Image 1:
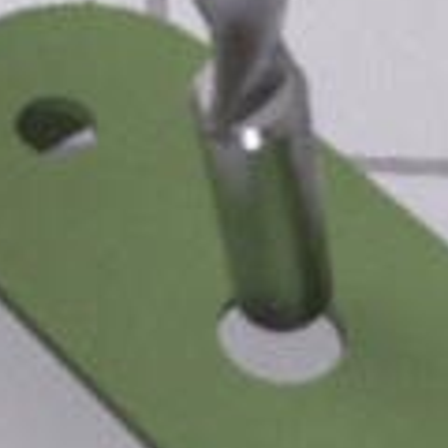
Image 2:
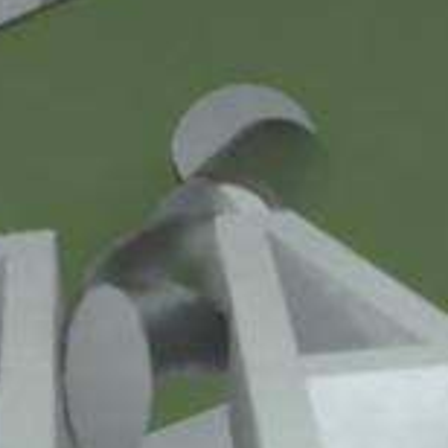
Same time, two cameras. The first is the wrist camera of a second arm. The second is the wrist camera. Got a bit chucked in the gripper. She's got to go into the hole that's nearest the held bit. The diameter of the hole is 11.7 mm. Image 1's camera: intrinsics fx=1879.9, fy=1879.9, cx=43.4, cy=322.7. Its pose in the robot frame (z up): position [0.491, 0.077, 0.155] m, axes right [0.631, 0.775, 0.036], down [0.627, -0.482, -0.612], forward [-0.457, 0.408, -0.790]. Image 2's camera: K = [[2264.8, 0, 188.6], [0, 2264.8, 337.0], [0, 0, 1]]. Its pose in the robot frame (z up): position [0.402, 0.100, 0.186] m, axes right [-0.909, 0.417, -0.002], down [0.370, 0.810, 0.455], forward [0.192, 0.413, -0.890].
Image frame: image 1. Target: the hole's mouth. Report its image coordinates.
(281, 331)
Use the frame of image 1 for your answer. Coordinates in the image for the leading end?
(283, 292)
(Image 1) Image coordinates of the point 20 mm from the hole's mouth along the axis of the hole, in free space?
(314, 184)
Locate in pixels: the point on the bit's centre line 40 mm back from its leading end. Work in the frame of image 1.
(240, 47)
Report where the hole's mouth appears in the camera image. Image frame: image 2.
(244, 153)
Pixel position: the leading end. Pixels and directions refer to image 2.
(276, 174)
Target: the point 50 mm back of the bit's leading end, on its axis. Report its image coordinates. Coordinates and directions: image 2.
(188, 282)
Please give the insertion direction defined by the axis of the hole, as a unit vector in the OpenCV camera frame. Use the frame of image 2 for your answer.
[0.00, -0.46, 0.89]
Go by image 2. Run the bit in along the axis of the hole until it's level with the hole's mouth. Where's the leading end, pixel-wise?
(275, 162)
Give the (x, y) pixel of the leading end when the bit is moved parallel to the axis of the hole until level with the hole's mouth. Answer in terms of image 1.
(280, 309)
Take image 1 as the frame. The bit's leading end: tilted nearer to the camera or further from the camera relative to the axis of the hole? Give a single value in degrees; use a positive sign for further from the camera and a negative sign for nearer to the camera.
15
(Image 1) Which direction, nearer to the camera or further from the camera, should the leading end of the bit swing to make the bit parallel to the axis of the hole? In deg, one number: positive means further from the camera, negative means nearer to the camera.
-15
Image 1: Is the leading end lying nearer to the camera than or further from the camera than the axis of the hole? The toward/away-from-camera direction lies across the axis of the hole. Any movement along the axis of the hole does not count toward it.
further
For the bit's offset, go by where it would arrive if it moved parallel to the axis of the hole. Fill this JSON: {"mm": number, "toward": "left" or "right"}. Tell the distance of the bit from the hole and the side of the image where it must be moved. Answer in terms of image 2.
{"mm": 2, "toward": "left"}
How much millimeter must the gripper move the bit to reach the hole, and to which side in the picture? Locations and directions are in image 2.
2 mm to the left
